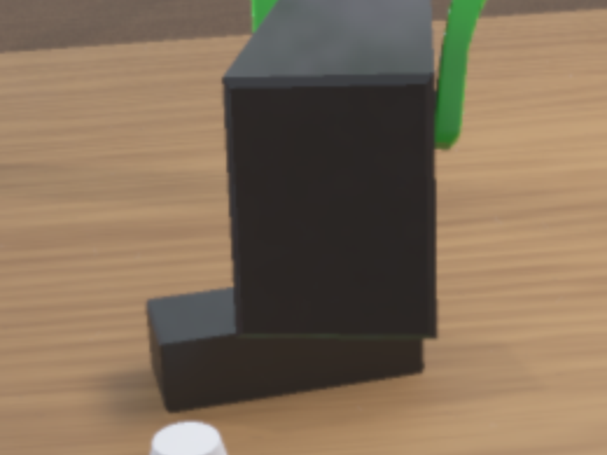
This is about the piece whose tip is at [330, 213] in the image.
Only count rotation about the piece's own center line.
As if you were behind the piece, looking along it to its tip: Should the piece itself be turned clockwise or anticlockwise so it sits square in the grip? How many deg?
anticlockwise, 7 deg
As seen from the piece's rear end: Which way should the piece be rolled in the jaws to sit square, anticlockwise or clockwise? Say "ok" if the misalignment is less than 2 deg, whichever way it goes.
anticlockwise
